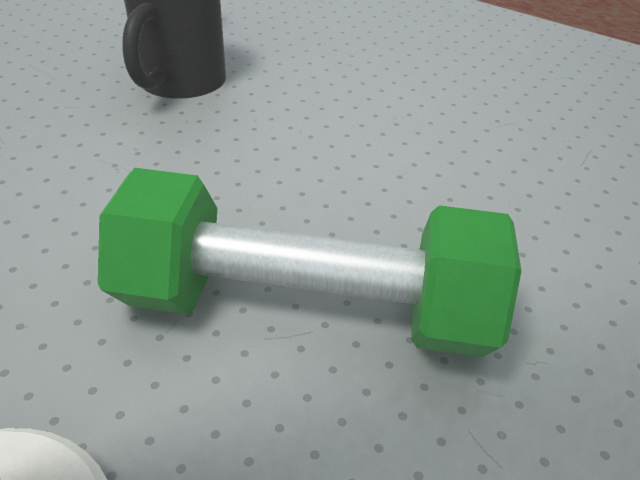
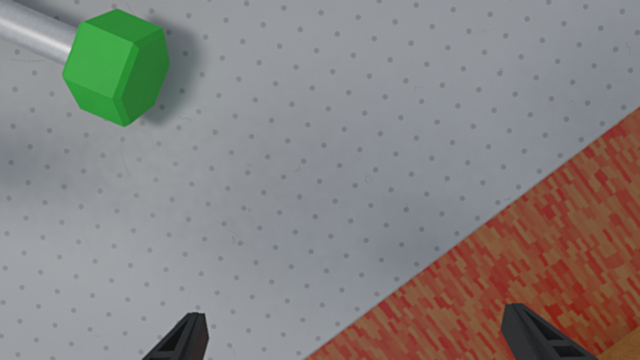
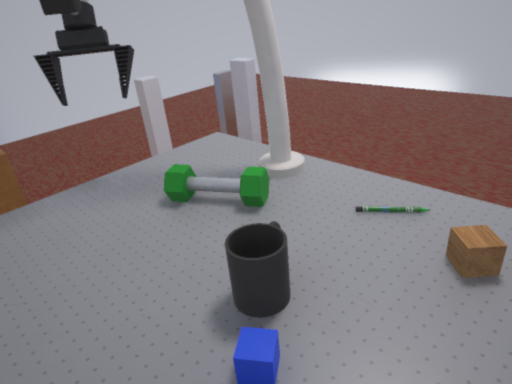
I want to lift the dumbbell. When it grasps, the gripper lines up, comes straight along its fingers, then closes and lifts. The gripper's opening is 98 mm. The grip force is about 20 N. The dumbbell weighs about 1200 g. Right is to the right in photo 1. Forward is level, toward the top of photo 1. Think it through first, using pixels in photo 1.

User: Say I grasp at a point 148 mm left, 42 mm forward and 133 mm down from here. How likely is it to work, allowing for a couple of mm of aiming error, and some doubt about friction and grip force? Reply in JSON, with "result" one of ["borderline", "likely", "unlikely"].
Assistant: Open fingertips: (373, 351) and (591, 305)
Their height above the table: 29 mm
Way in: clear.
The fingers overlap it by 16 mm from their tips.
They meet a corner or a slope.
That's too steep for friction to hold.
Answer: {"result": "unlikely"}
